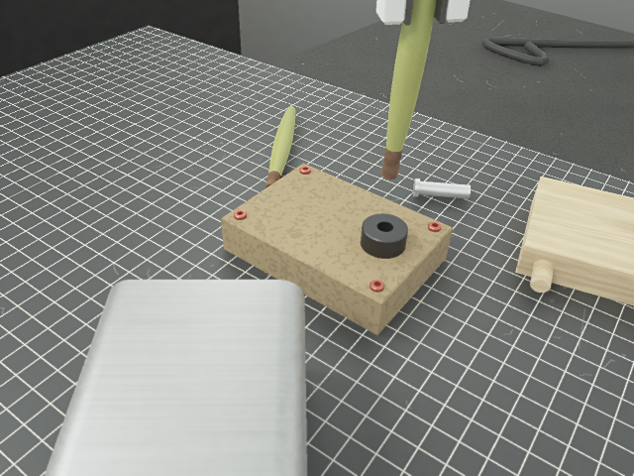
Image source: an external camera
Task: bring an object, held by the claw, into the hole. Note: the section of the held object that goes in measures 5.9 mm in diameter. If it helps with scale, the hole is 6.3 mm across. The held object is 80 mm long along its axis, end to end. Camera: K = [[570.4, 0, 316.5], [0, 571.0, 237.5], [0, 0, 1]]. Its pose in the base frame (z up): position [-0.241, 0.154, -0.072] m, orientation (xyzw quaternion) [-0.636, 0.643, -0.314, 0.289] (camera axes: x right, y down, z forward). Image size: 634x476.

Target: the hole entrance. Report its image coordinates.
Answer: (385, 226)
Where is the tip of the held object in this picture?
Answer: (389, 175)
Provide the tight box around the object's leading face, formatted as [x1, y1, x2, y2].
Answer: [381, 171, 397, 180]
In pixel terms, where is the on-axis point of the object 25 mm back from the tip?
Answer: (401, 111)
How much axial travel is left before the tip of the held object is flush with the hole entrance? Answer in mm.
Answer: 20 mm
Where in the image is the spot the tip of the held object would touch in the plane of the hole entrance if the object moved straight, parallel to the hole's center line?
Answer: (383, 220)
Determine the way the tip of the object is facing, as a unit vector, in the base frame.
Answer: [-0.01, 0.05, -1.00]
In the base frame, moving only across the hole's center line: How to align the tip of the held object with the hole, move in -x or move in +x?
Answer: -x
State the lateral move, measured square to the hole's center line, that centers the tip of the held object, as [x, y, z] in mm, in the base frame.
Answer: [-4.0, -0.2, 0.0]
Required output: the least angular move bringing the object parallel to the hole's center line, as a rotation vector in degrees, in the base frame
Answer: [-3, 0, 0]
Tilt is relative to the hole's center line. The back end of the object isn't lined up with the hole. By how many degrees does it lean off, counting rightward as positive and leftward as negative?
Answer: +3°
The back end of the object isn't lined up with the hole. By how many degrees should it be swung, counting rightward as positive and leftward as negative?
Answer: -3°
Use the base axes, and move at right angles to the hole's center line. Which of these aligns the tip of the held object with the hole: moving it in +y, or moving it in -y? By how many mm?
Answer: 0 mm
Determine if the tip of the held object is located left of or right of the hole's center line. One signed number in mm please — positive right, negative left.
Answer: -1
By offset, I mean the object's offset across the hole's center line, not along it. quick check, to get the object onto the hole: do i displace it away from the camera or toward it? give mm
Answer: toward the camera, 4 mm
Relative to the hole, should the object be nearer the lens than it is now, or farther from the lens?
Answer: Nearer
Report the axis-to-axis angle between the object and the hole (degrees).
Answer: 3
